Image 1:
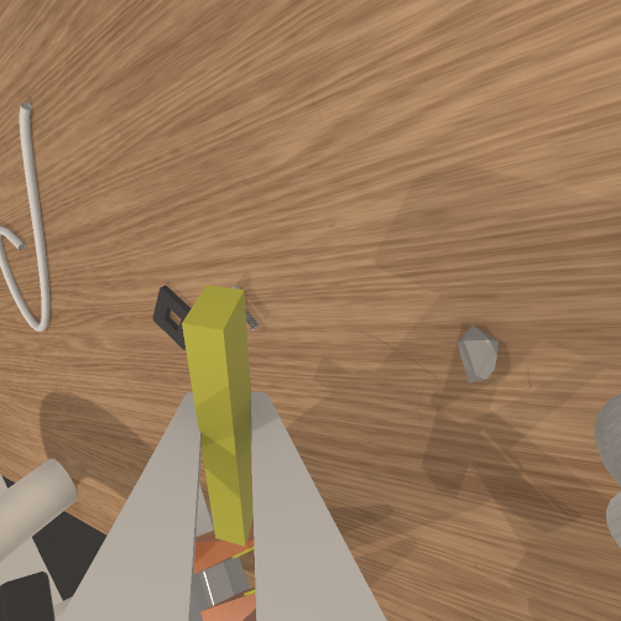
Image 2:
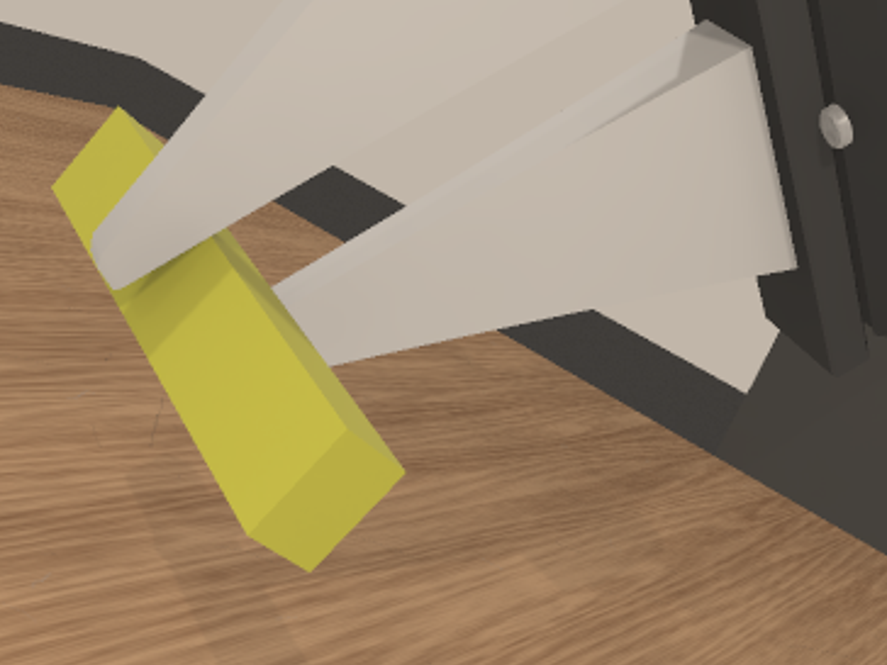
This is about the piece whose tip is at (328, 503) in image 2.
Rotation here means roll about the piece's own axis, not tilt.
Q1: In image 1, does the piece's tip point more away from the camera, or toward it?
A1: away
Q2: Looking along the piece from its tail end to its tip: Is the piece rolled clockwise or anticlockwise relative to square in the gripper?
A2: clockwise
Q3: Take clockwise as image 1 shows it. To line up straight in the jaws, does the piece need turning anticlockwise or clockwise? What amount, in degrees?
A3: anticlockwise, 18 degrees
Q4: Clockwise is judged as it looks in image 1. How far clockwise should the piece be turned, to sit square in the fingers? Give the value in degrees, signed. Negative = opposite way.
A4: -18
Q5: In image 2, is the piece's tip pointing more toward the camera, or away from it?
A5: toward
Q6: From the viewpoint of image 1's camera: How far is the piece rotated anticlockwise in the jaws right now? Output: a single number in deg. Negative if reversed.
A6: -18
